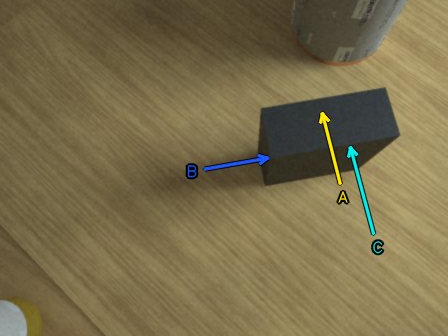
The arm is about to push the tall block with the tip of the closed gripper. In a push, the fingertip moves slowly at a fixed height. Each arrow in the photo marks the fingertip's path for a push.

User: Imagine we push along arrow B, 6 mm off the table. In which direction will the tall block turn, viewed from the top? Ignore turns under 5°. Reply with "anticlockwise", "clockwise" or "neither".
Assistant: neither
